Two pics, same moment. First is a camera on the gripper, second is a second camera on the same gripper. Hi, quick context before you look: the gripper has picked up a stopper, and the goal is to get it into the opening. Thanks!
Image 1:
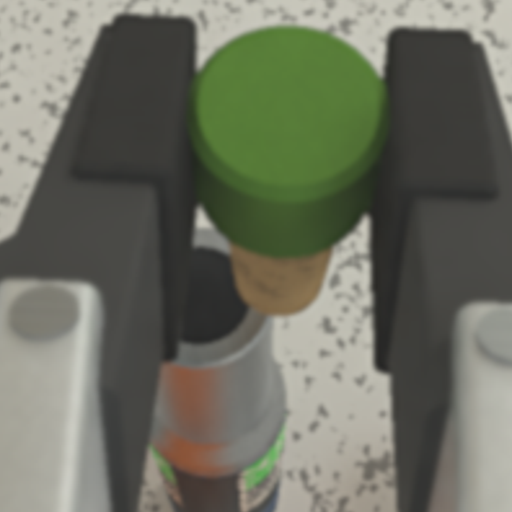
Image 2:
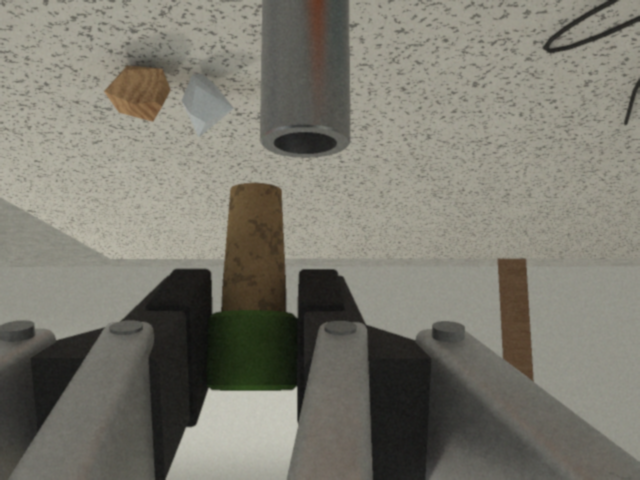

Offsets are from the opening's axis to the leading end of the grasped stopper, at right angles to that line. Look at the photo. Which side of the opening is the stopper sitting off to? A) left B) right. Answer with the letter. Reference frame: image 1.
B
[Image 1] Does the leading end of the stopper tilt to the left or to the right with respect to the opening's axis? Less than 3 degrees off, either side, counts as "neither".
neither
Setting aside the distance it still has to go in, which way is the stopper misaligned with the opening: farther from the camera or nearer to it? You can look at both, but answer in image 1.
Nearer
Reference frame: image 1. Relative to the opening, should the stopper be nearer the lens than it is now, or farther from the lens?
Farther
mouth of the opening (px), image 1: (199, 294)
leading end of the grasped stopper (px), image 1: (279, 274)
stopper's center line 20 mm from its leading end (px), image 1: (283, 200)
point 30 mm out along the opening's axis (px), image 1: (185, 188)
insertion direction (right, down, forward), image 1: [-0.01, 0.43, 0.90]
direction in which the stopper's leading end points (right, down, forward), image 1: [-0.01, 0.43, 0.90]
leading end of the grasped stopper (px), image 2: (256, 190)
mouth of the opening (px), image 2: (305, 143)
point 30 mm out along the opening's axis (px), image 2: (304, 289)
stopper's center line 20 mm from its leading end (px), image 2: (254, 289)
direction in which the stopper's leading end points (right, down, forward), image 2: [0.00, -0.98, 0.19]
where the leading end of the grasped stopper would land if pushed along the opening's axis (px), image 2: (256, 141)
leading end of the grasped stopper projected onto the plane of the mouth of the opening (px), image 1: (278, 305)
